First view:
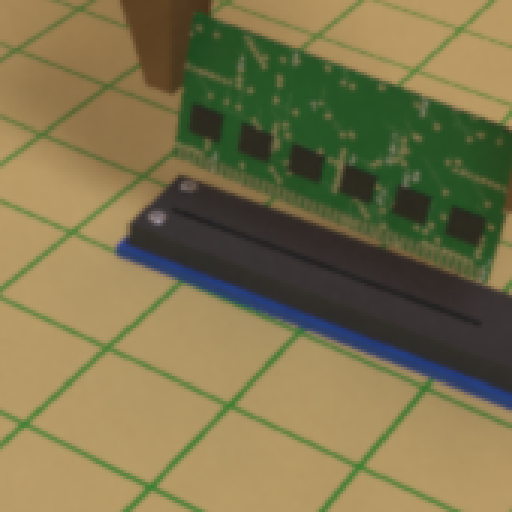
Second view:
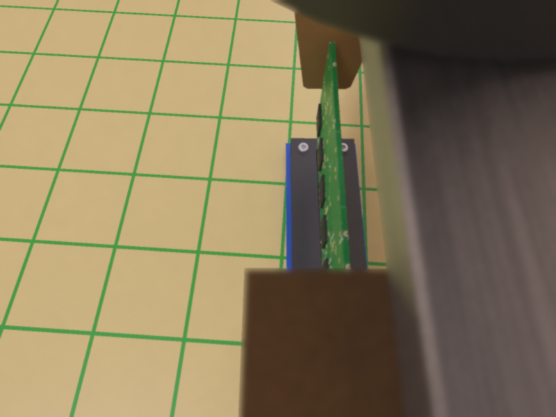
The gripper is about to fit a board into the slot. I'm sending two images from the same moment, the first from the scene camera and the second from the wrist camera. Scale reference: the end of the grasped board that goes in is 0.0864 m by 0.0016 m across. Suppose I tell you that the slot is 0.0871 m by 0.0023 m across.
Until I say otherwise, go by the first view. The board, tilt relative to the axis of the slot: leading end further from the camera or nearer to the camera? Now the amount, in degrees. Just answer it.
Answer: Further, 1.1 degrees

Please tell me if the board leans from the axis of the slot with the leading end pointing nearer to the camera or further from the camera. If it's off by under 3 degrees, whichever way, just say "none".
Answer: none

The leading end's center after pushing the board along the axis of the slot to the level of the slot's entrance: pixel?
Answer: [316, 268]

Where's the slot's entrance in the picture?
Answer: [320, 264]

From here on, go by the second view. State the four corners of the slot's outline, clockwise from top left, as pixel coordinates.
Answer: [316, 152], [321, 152], [332, 356], [325, 356]

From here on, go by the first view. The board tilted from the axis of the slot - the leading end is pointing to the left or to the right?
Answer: Left

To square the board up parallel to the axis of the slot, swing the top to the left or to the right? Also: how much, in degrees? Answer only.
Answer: Left, 2.4 degrees

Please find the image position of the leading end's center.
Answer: [325, 216]

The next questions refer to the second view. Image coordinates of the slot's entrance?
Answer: [323, 242]

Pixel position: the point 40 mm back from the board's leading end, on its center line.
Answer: [339, 174]

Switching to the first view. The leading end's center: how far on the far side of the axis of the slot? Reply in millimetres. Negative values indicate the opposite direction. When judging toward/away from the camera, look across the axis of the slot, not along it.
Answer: -2.0

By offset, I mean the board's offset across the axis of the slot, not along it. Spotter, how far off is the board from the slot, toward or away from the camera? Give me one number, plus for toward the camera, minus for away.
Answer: +2.0 mm

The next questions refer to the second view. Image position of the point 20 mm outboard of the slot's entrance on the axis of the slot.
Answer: [329, 222]

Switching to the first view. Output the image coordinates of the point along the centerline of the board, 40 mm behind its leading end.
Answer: [353, 80]

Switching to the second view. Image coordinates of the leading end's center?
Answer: [322, 226]

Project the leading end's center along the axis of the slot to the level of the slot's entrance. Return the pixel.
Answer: [317, 242]

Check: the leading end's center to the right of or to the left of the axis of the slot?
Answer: Left

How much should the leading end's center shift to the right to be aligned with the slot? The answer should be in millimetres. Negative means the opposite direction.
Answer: 2.0

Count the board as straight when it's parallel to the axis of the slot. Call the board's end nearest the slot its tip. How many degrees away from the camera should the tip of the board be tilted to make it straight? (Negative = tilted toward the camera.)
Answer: -2.6°

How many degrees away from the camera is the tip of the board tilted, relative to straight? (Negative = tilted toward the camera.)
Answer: 2.6°
